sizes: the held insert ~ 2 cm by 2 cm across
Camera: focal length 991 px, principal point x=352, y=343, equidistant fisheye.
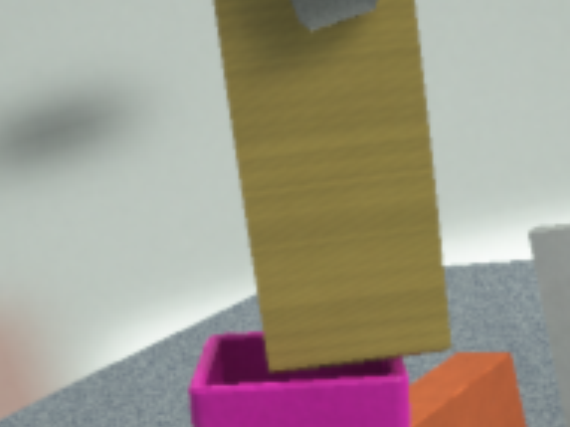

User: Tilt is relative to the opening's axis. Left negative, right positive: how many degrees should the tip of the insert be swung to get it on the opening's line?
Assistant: -4°

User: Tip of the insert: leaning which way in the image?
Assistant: Right

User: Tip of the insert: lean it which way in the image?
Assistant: Left

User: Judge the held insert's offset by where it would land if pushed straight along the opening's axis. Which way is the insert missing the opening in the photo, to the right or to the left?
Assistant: It's missing it to the right.

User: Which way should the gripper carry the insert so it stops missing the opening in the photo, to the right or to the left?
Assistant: It should carry it to the left.

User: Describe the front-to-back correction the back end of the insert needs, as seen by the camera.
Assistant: Leaning away from the camera

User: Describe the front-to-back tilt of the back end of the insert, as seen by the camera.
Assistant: Leaning toward the camera

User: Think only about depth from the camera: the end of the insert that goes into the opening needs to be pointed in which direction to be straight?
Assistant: Toward the camera
